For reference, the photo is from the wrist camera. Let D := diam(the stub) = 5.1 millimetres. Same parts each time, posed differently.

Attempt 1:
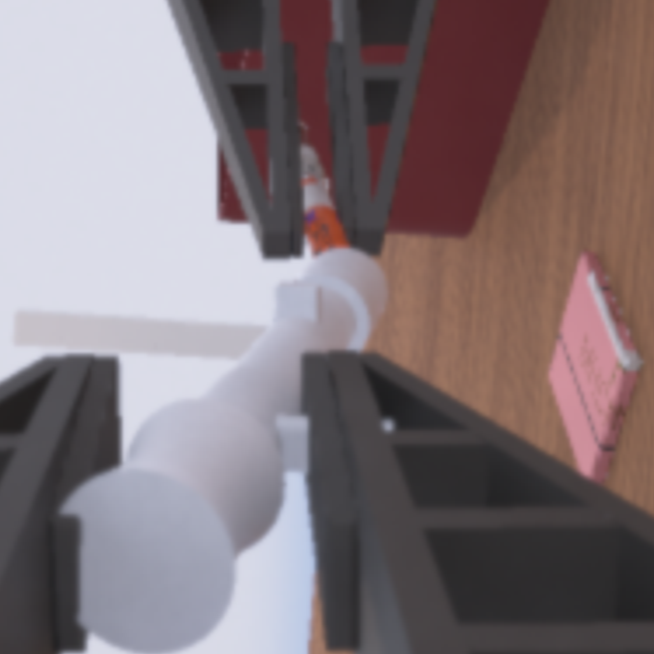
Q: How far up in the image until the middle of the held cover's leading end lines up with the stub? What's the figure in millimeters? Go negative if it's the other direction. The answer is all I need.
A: +0.1
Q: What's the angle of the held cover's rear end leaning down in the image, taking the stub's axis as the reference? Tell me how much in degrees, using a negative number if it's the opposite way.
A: 0
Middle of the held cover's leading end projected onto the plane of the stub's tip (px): [334, 263]
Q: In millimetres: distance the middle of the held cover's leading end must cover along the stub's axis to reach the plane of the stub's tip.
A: Hard to tell when looking along the axis: roughly 14 to 34 mm. A side view would settle it.

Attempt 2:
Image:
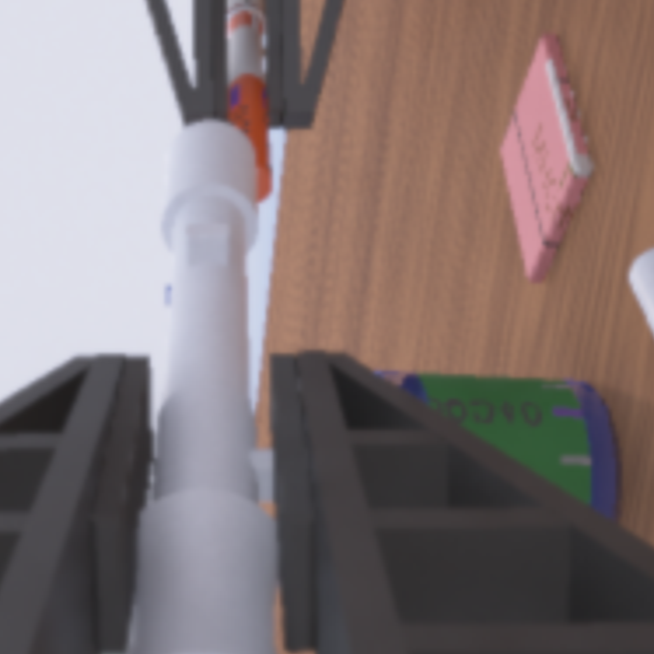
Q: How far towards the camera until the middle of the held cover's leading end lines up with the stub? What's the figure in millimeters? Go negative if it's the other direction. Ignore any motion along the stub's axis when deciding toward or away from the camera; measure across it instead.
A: -4.2
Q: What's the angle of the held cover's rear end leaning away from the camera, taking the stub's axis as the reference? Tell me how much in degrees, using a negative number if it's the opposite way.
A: +3
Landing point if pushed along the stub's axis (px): [211, 152]
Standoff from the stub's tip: 2.4 mm

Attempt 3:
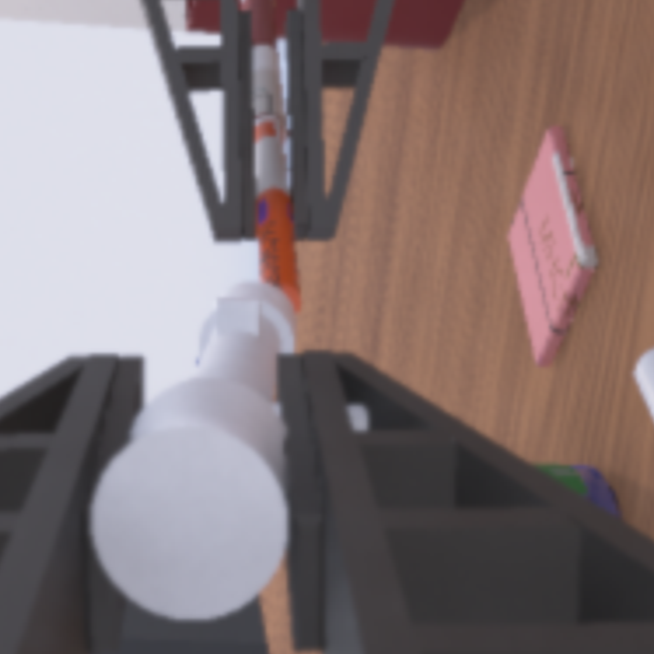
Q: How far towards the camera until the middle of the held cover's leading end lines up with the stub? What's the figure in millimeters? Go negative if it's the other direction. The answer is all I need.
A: -2.9
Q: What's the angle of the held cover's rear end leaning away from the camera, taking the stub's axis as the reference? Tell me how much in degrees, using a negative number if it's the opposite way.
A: -19
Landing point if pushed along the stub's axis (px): [251, 284]
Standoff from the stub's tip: 10.6 mm

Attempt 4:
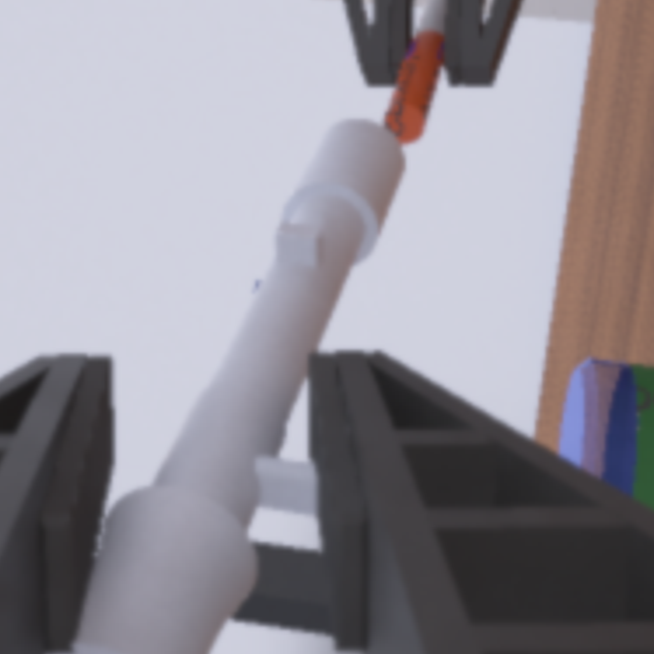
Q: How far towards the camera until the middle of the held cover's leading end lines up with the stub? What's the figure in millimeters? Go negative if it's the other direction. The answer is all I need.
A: +1.2
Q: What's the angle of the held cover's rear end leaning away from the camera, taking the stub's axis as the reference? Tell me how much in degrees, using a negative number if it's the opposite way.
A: +6
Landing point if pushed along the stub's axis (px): [374, 124]
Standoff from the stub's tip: 11.6 mm

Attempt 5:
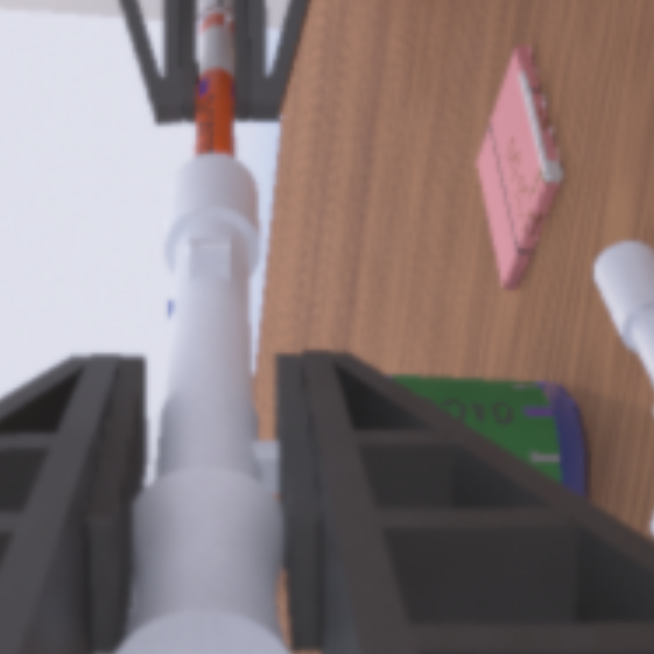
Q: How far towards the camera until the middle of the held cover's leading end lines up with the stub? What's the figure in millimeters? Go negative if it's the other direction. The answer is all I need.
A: 0.0
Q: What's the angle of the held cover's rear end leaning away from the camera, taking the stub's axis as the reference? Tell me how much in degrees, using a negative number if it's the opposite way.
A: 0
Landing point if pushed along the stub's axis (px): [214, 166]
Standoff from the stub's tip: 8.5 mm

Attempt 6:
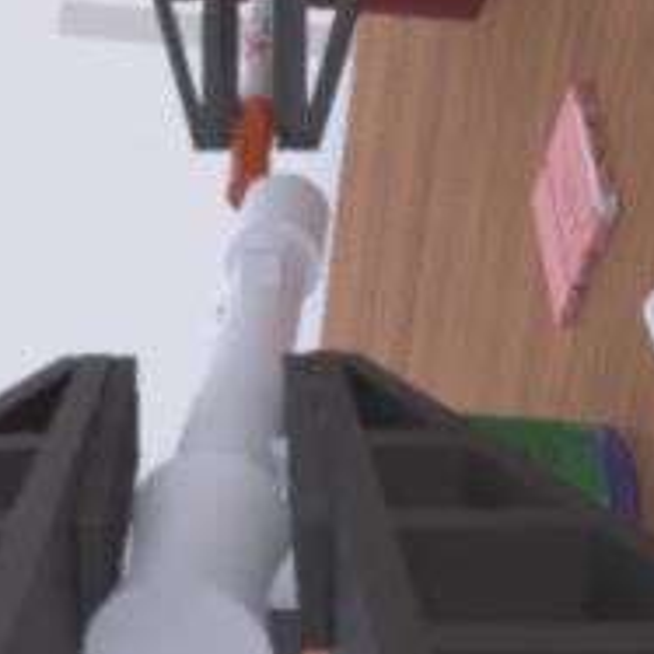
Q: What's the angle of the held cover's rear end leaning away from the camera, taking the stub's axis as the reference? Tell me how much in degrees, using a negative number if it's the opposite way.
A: -1
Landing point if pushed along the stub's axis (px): [286, 197]
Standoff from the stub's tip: 5.0 mm

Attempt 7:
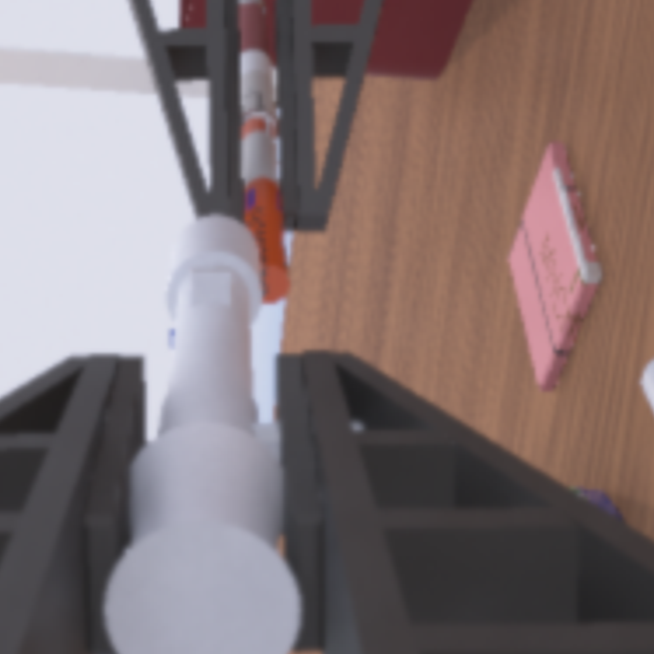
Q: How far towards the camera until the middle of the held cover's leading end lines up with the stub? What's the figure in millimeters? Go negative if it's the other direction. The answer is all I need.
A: -4.0
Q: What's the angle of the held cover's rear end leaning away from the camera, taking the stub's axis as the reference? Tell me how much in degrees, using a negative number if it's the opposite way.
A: -7
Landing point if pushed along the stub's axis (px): [215, 255]
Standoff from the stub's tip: 0.7 mm

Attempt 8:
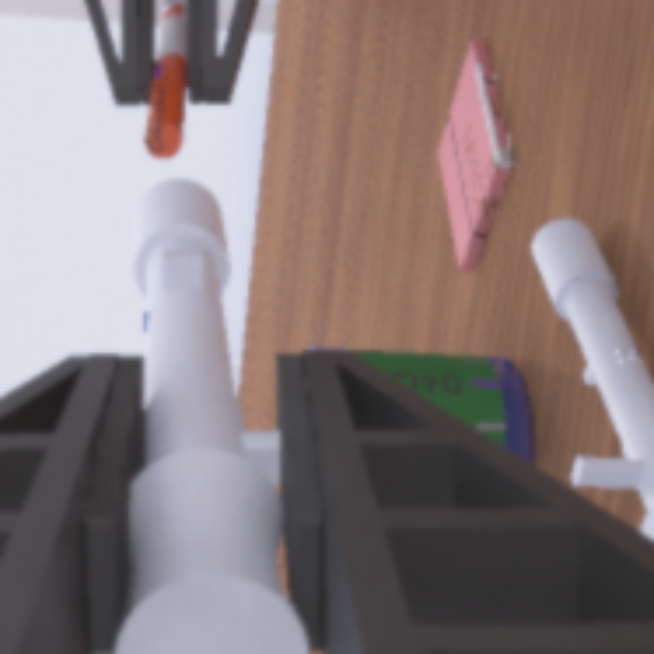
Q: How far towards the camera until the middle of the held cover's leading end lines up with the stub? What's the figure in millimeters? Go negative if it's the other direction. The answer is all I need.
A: +0.8
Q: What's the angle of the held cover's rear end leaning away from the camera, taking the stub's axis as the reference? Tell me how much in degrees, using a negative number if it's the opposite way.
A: -4
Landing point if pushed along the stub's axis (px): [184, 149]
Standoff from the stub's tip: 23.5 mm
